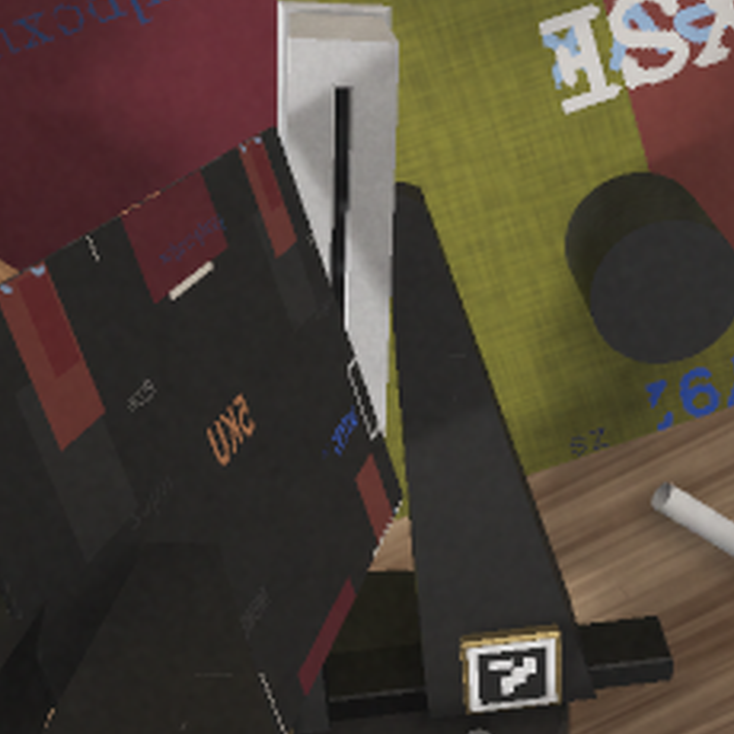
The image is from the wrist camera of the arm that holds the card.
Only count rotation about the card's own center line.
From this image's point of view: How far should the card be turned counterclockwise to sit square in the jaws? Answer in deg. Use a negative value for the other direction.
-20
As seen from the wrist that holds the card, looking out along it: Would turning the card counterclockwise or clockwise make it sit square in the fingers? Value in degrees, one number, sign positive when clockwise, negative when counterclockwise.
20
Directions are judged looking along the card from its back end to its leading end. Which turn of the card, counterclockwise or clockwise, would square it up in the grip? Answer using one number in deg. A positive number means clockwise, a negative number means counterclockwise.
20
